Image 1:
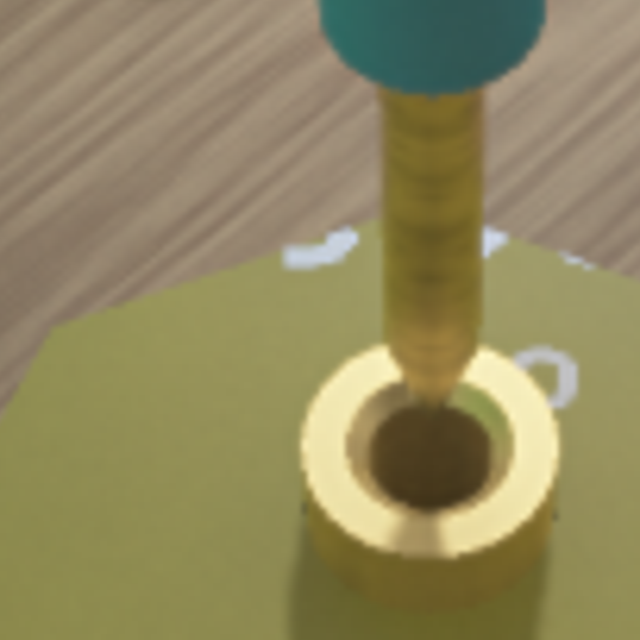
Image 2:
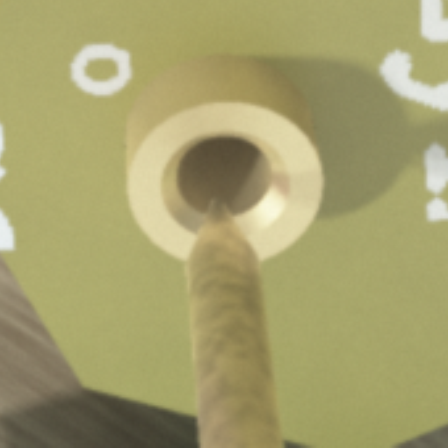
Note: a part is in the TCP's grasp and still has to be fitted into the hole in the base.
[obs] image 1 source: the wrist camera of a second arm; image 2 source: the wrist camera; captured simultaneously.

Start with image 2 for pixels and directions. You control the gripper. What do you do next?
Move the part 1 mm right. Then guide it straight in.
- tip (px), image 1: (432, 413)
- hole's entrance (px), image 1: (430, 444)
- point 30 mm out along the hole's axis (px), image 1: (430, 97)
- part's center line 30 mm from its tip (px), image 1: (432, 57)
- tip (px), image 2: (216, 202)
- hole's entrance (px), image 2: (225, 185)
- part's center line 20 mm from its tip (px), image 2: (236, 395)
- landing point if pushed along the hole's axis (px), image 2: (214, 185)
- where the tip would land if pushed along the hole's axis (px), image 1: (432, 433)
